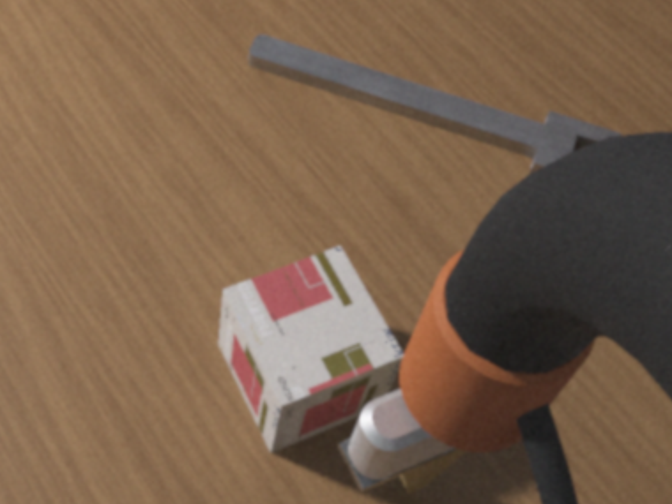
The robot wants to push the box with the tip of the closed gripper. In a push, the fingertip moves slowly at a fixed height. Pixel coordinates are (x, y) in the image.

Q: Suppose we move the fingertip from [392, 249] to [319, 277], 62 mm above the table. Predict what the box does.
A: It slides, and turns counterclockwise by about 15° (seen from above).
